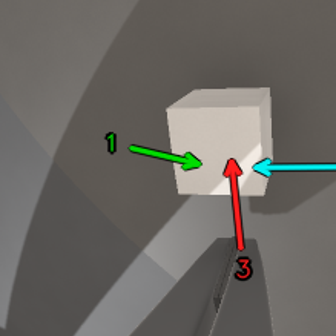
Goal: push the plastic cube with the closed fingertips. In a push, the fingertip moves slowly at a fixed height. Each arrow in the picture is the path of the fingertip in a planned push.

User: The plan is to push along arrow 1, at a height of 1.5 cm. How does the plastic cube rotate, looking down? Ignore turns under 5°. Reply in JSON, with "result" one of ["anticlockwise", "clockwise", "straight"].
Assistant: {"result": "anticlockwise"}
